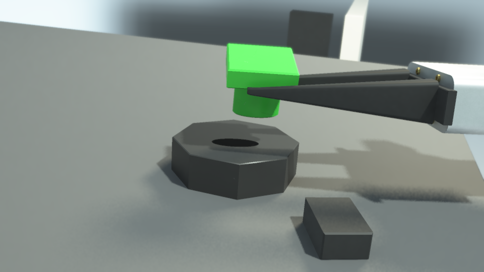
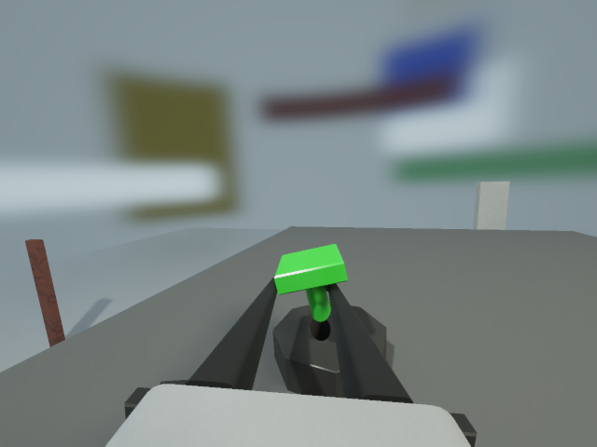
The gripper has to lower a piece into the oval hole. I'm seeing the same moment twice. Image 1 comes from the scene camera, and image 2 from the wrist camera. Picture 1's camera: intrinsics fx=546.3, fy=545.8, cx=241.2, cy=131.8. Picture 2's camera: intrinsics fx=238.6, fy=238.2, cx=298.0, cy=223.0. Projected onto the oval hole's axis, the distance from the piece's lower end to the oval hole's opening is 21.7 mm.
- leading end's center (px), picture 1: [255, 113]
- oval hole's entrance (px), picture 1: [235, 142]
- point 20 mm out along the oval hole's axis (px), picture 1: [237, 115]
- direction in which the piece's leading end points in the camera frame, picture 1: [-0.09, 0.86, 0.50]
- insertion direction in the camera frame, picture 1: [-0.07, 0.94, 0.33]
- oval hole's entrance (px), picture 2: [320, 327]
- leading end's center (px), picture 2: [321, 310]
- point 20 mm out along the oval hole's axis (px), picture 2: [319, 304]
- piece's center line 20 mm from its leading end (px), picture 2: [314, 285]
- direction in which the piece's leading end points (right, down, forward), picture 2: [0.23, 0.96, 0.16]
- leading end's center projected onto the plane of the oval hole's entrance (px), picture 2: [321, 337]
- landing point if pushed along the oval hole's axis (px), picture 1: [252, 143]
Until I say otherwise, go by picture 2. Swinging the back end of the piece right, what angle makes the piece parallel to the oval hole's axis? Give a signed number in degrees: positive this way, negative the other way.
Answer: 10.8
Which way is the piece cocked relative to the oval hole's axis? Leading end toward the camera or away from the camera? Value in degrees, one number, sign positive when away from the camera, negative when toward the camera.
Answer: 1.0
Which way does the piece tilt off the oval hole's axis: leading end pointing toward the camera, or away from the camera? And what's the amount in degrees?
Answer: 1.0° away
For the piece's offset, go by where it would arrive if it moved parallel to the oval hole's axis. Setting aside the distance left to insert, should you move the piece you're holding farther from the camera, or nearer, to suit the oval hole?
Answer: Farther
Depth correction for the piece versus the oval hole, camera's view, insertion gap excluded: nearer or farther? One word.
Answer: farther
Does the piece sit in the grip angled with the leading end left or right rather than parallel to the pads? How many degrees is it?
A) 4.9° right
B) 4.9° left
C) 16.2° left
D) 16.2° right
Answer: D
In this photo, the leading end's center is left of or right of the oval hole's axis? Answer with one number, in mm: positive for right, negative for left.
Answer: 1
